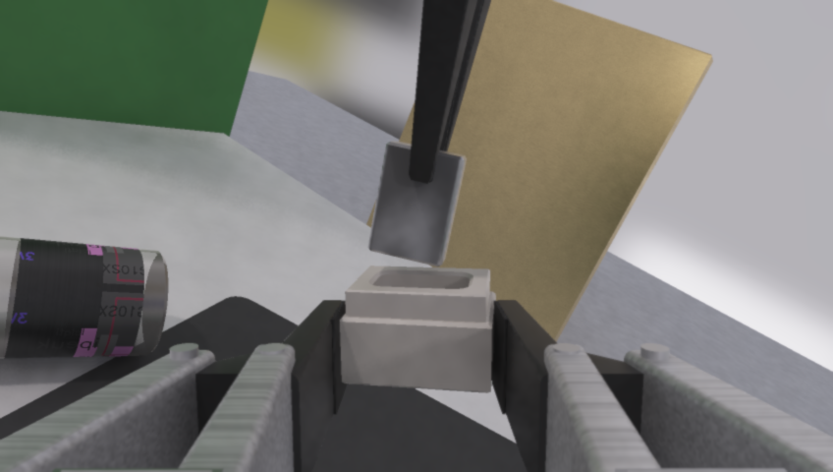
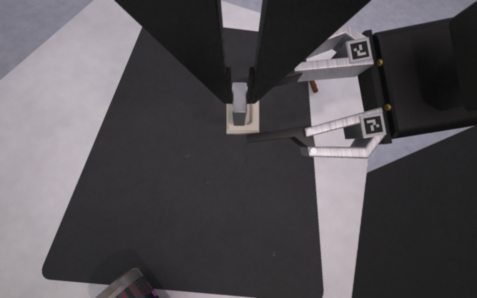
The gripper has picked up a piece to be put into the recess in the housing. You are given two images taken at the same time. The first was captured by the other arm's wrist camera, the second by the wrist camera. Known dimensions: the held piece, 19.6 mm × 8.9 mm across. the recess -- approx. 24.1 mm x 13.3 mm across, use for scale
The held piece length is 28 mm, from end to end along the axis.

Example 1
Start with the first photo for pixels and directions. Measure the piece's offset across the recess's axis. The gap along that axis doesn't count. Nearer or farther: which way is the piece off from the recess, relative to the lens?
Farther

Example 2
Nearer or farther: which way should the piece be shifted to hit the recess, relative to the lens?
Nearer

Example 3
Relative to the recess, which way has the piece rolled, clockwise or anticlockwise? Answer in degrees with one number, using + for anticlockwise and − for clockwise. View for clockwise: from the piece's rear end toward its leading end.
0

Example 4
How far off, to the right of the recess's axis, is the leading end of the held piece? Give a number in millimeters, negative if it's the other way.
-3.8

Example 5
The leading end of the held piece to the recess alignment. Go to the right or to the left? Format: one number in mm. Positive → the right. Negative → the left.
3.8

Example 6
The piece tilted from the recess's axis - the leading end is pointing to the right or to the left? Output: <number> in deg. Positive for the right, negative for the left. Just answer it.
-12
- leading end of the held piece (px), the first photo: (406, 255)
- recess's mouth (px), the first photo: (421, 278)
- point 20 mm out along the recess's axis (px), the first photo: (420, 200)
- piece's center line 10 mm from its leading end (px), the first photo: (413, 218)
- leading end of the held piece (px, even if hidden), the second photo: (239, 113)
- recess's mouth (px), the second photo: (243, 108)
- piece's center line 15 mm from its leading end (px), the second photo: (239, 105)
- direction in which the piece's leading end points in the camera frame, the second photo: [0.00, 0.21, 0.98]
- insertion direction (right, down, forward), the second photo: [-0.02, 0.01, 1.00]
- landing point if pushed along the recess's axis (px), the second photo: (238, 114)
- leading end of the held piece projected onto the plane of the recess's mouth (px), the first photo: (406, 274)

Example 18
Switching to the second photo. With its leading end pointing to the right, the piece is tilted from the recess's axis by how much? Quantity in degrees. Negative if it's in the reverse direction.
1
